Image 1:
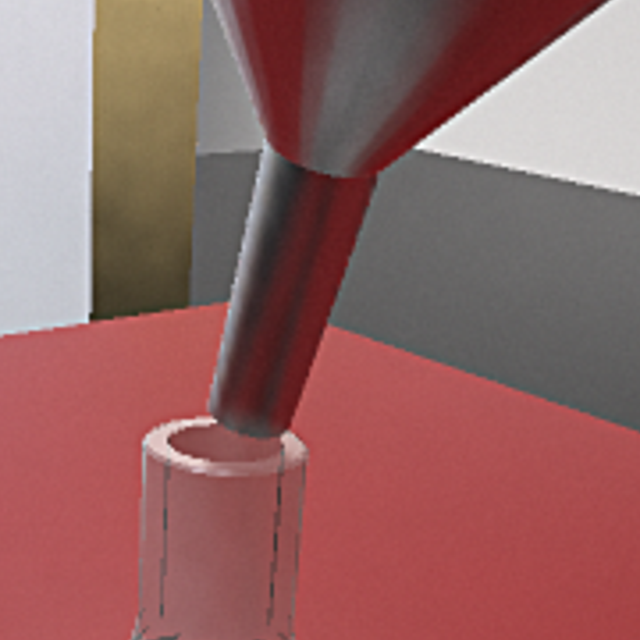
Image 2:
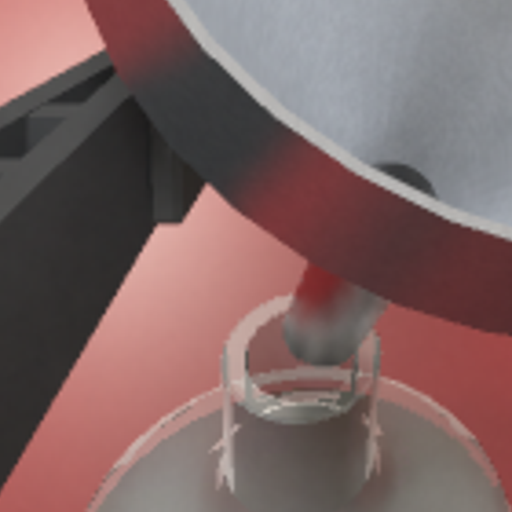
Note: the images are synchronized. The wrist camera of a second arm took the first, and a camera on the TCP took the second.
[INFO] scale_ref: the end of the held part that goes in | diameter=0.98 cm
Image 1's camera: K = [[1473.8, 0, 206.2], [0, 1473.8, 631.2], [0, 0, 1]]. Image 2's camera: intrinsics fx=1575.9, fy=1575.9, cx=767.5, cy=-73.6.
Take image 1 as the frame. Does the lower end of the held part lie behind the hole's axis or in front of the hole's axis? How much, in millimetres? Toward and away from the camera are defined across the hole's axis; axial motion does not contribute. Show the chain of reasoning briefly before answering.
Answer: Image 1: bottom at (249, 414), hole at (225, 442)
Image 2: bottom at (323, 330), hole at (302, 353)
Let g be the gap along the axis, d the offset away from image 1's camera, and s the offset to the right in image 1
s ≈ 2.0 mm
In image 1 it looks 2.6 mm out along the axis: 0.95 g + 0.33 d = 2.6
In image 2 it looks 2.1 mm out along the axis: 0.57 g + 0.81 d + 0.16 s = 2.1
Solving: g = 2.6 mm, d = 0.4 mm
Answer: behind, 0.4 mm

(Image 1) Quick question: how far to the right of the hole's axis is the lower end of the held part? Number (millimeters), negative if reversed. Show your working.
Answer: Bottom at (249, 414), hole at (225, 442)
Gap along the axis ≈ 2.7 mm
Pushed straight in, it lands at (247, 442)
Its miss has a component of 21.9 px to the right
Scale that way ≈ 10.83 px/mm
Offset = 21.9 / 10.83 = 2.0 mm
Answer: 2.0

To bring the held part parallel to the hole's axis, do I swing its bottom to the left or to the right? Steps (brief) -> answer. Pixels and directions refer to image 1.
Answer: Bottom at (249, 414)
30 mm back along its center line: (341, 93)
If it were straight, that would be at (271, 66)
The difference has a component of 69.2 px to the right
At about 12.36 px/mm, that's 69.2 / 12.36 = 5.6 mm
Its back end leans asin(5.6 / 30) = 11° that way, so its bottom points to the left
Answer: right

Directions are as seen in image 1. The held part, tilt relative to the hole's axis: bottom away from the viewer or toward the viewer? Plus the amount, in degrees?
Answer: away, 12 deg
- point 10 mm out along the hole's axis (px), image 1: (231, 336)
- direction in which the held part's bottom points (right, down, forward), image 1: [-0.22, 0.76, 0.61]
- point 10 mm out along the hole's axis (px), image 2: (303, 292)
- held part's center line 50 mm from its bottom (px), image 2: (481, 41)
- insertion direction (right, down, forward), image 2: [-0.20, 0.76, 0.62]
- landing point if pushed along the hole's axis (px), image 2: (322, 346)

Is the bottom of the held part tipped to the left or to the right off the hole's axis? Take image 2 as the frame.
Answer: left
